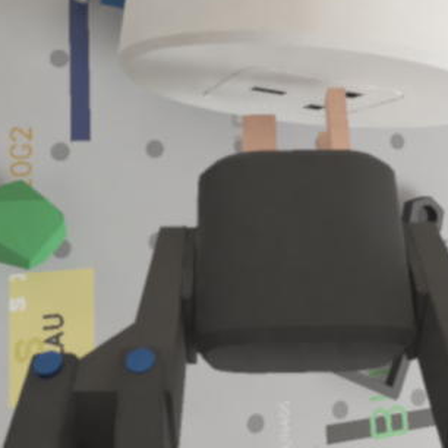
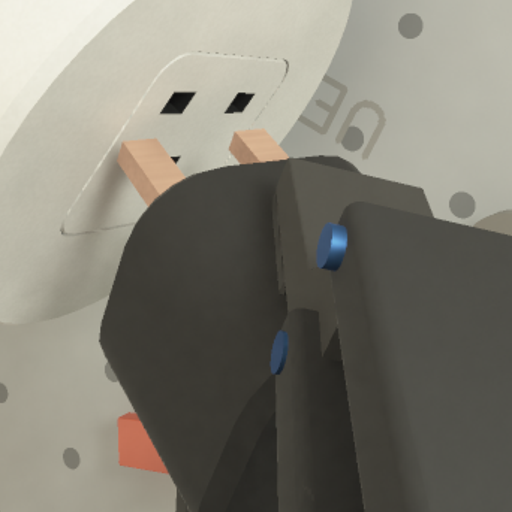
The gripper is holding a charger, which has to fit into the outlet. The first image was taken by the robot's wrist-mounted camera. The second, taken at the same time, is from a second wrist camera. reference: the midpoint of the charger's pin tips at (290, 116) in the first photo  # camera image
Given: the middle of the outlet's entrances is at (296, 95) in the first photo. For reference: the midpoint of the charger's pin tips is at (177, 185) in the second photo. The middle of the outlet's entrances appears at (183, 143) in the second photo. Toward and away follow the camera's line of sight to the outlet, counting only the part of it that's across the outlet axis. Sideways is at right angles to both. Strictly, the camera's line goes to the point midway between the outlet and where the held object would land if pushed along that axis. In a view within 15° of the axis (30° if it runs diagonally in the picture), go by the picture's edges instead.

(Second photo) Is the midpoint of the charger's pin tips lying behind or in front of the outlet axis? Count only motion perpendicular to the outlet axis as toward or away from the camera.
In front

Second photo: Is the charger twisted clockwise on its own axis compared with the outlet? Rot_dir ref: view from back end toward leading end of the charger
No

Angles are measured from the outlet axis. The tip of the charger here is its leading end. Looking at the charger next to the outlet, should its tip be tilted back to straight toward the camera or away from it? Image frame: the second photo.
Its tip should be tilted back toward the camera.

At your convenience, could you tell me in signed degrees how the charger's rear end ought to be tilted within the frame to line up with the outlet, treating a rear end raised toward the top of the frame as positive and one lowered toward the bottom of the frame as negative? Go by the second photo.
+7°

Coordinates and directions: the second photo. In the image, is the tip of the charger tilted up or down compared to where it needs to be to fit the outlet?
up
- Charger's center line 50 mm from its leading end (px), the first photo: (301, 334)
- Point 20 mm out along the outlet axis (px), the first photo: (289, 174)
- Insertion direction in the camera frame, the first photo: [0.11, -0.98, 0.19]
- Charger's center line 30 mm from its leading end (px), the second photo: (266, 306)
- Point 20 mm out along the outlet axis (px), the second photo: (259, 216)
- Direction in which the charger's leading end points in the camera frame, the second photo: [-0.49, -0.56, 0.67]
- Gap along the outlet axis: 6.8 mm
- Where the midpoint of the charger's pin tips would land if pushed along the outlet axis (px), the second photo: (152, 160)
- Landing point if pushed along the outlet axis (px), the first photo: (292, 89)
